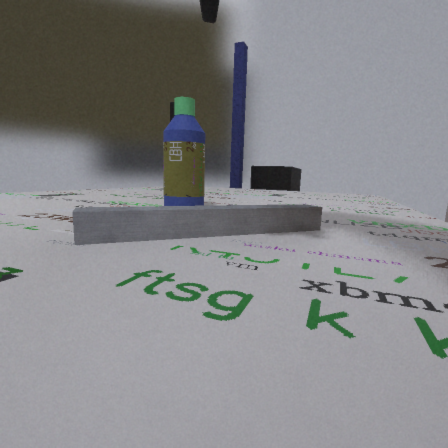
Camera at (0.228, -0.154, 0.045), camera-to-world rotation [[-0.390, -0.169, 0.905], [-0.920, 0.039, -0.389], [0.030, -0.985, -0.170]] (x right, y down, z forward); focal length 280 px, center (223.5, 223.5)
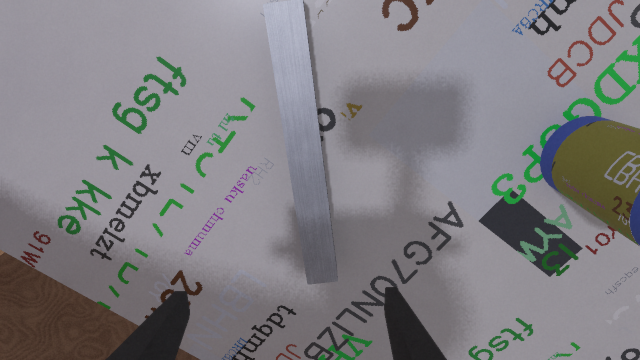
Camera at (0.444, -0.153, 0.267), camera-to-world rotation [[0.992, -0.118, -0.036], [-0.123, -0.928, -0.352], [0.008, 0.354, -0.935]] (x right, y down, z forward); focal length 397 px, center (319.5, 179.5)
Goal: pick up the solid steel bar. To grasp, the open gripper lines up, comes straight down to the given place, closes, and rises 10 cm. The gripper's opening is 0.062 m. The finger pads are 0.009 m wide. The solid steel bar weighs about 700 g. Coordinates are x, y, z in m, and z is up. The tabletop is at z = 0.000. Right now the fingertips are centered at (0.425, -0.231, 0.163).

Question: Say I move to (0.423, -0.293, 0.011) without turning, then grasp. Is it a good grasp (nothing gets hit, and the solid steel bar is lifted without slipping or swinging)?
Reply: No
